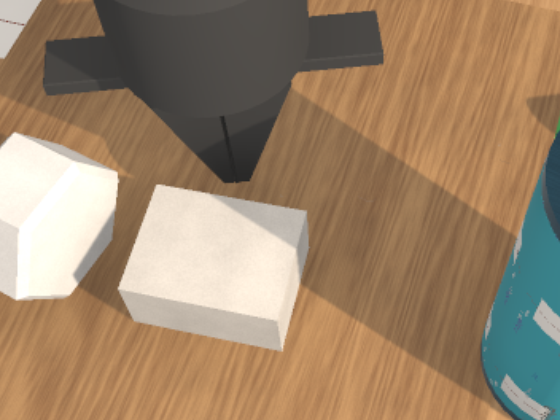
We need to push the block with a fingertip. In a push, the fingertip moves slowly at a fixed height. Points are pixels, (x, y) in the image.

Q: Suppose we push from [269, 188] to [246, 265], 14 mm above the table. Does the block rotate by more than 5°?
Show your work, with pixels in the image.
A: In the image, it goes mostly down.
The center of mass is at [218, 267].
The push's line passes right of the center of mass.
Pushing down, right of the center of mass, turns it clockwise.
Answer: Yes
